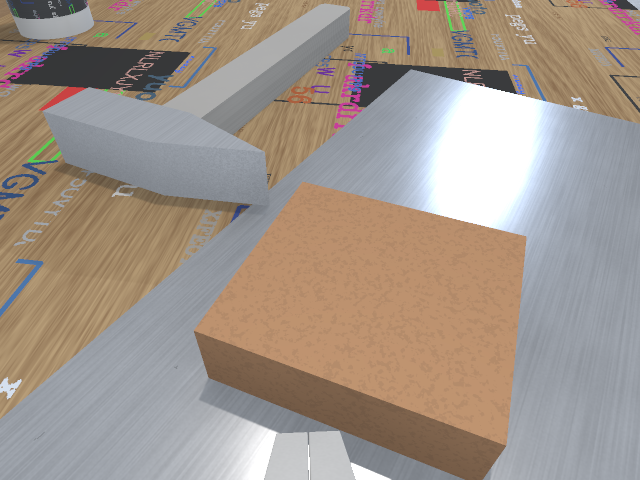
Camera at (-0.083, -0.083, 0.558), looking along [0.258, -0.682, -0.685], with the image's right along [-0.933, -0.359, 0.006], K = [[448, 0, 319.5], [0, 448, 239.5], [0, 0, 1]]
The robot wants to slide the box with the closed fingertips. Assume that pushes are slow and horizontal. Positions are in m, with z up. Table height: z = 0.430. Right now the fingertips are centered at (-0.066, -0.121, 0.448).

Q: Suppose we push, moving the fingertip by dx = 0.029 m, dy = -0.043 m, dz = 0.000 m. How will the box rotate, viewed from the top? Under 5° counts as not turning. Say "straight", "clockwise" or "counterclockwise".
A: clockwise
